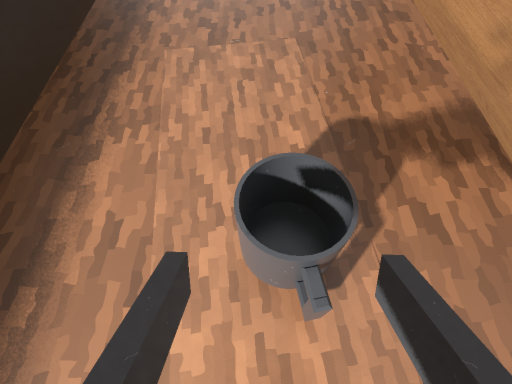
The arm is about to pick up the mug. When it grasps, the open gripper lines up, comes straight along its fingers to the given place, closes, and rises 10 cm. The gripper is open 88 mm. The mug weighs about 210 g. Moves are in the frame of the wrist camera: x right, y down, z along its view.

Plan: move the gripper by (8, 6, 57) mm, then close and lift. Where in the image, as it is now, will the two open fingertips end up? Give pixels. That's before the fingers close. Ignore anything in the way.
(221, 257) and (352, 259)

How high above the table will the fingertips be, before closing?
62 mm

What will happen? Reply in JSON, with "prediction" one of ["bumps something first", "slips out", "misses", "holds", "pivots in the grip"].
{"prediction": "holds"}
